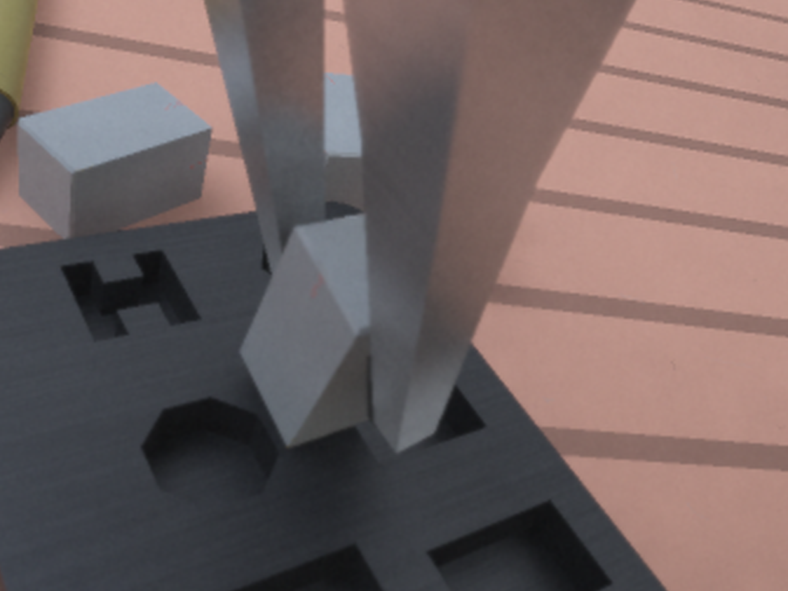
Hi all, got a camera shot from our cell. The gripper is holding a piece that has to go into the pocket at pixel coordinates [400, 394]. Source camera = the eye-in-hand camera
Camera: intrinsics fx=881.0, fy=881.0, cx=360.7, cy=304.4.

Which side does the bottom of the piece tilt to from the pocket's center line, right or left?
Left

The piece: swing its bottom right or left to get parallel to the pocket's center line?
Right

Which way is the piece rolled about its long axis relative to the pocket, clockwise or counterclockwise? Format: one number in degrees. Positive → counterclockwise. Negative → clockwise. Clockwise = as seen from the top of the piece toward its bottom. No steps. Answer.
2

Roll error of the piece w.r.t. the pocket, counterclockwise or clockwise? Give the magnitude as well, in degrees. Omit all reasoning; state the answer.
Counterclockwise, 2°

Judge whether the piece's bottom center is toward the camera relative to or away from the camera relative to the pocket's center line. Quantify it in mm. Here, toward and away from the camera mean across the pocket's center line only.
Toward, 7.2 mm

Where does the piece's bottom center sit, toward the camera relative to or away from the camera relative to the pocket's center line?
Toward

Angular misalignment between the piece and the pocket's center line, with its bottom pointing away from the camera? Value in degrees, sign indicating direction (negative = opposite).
7

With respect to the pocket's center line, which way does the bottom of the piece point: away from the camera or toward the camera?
Away

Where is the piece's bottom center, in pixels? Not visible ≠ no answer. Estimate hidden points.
(310, 385)

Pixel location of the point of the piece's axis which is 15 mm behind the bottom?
(340, 335)

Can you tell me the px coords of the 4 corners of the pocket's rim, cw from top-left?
(314, 361), (418, 335), (487, 427), (379, 464)

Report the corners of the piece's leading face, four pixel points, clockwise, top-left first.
(243, 355), (331, 331), (376, 414), (288, 444)

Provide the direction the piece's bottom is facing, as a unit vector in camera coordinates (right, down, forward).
[-0.34, 0.57, 0.75]

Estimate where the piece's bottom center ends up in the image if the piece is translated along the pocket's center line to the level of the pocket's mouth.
(308, 392)

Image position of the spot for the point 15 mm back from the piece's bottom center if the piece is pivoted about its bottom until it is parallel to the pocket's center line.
(332, 321)
